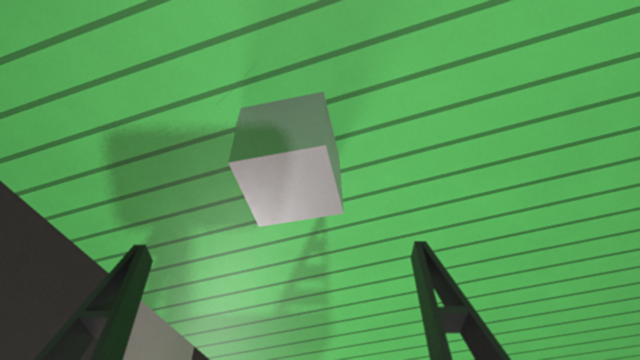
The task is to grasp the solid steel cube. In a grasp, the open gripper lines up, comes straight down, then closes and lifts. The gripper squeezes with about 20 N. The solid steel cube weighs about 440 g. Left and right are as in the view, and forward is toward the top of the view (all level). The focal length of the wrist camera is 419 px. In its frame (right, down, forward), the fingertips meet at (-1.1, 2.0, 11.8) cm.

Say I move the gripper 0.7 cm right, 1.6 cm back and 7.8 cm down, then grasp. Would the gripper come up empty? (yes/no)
no
